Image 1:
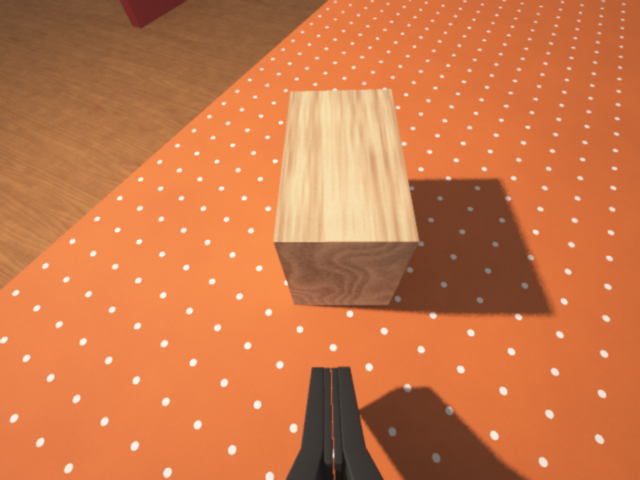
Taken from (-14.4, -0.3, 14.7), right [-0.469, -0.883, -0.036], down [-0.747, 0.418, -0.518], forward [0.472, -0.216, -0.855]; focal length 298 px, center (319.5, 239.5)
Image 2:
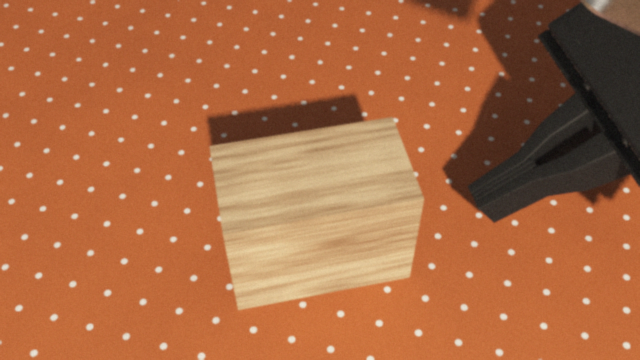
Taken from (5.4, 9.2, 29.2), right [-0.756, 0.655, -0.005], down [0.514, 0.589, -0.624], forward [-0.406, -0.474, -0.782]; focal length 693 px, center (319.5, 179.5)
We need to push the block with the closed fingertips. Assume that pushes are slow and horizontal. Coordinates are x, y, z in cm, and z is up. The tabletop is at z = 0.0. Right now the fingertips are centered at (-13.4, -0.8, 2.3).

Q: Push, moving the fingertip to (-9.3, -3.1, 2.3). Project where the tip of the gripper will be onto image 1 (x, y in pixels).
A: (331, 272)

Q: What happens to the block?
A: It slides along with almost no turn.

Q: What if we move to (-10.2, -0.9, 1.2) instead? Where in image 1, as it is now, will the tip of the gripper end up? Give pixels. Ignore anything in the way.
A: (298, 317)

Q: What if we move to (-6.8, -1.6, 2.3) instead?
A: (279, 244)

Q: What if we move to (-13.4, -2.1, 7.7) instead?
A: (377, 334)
